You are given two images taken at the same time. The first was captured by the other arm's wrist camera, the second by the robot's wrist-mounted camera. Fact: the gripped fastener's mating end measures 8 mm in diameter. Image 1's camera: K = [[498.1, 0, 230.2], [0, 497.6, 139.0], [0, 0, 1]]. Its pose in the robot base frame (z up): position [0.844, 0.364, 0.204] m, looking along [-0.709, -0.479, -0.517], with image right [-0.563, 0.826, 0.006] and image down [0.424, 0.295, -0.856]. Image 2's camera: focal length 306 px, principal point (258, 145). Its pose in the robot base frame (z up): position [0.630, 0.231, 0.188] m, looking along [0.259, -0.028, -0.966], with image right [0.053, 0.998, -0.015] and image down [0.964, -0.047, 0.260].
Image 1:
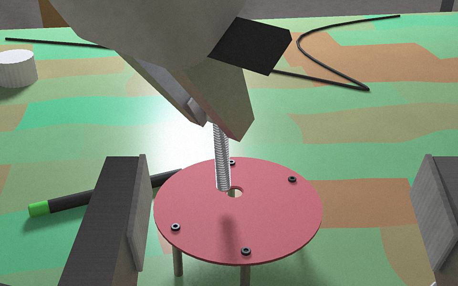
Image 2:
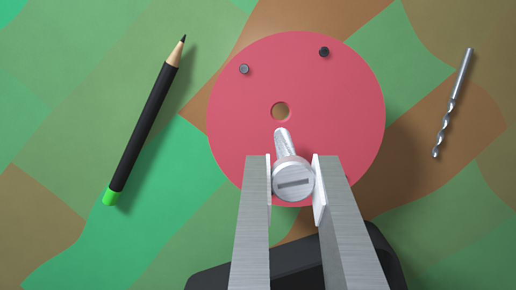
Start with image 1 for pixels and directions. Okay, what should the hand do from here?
Tilt the gripped fastener's back end 2.1 degrees right and 4.1 degrees to the far side, pivoting on its tip. Shift the gripped fastener 6 mm right and 8 mm to the far side. Then guide it straight in.
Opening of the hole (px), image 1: (234, 191)
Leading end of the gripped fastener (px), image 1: (223, 187)
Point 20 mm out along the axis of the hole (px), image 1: (234, 162)
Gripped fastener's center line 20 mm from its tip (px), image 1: (222, 158)
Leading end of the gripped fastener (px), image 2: (281, 134)
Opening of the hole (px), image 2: (280, 112)
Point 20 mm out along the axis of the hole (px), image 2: (283, 119)
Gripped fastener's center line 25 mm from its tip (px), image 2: (285, 153)
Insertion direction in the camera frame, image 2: [0.01, -0.26, 0.97]
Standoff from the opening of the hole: 9 mm
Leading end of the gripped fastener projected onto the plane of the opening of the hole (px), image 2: (280, 131)
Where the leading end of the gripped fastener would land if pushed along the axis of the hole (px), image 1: (223, 200)
